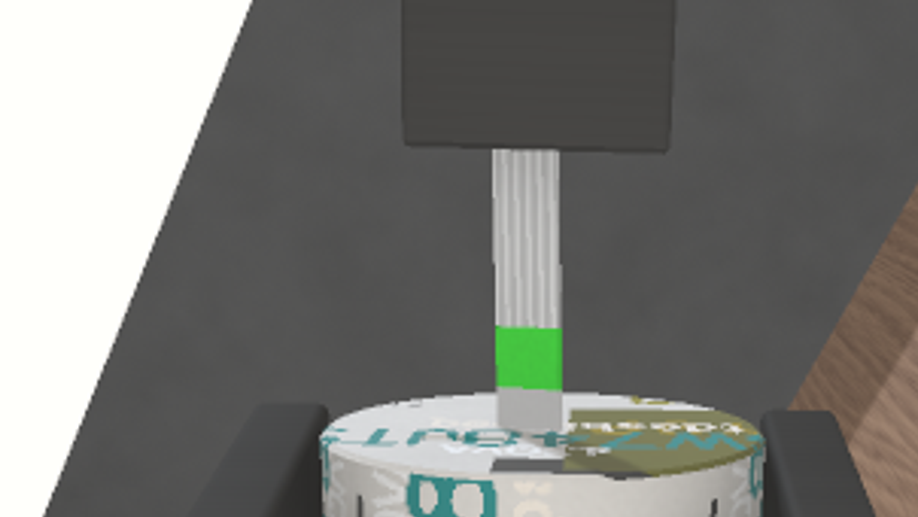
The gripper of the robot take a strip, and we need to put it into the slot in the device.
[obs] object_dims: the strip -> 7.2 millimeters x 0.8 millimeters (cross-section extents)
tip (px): (530, 428)
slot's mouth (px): (466, 437)
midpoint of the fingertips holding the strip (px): (540, 150)
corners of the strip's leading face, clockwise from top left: (497, 426), (501, 425), (563, 430), (559, 431)
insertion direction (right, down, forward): [-0.01, 0.97, 0.23]
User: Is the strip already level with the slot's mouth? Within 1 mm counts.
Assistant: yes
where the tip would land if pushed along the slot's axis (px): (530, 431)
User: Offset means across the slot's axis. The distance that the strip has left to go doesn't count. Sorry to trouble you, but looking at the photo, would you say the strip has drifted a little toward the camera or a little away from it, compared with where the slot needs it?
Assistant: away
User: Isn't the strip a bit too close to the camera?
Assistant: No
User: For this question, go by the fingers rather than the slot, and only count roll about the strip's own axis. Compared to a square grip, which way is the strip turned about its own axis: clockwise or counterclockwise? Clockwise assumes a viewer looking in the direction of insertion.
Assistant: clockwise
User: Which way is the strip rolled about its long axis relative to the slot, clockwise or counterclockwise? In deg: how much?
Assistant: 29° clockwise
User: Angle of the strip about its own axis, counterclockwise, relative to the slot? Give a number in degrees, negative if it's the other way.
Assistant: -29
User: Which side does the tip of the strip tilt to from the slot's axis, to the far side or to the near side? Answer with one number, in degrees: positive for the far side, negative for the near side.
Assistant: -2
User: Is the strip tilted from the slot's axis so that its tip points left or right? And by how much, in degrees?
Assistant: 1° right
